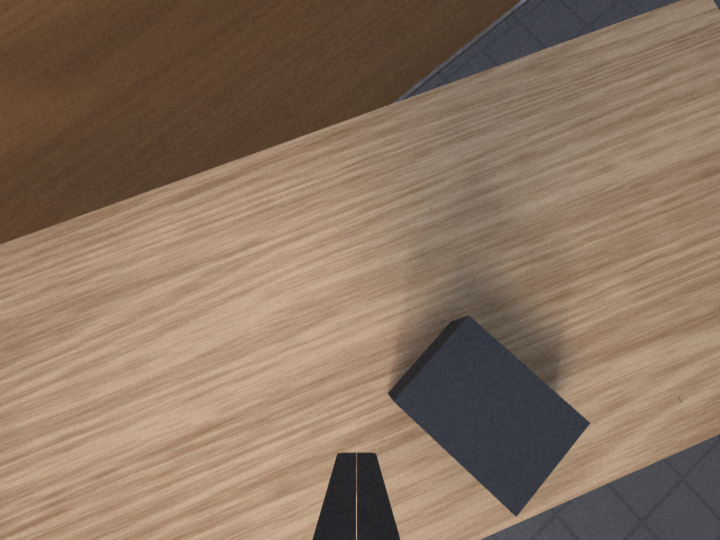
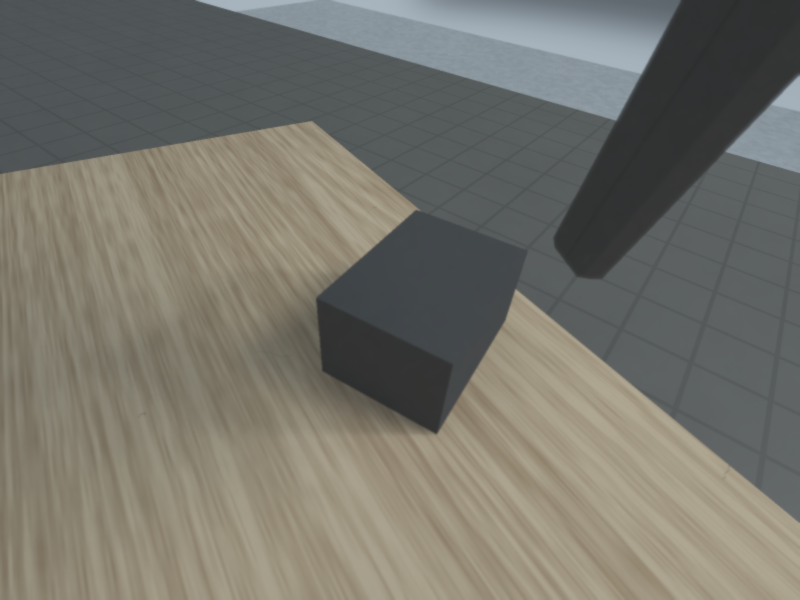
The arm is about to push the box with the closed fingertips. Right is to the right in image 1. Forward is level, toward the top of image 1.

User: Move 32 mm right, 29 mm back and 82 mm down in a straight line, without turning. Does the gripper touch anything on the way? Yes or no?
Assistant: No
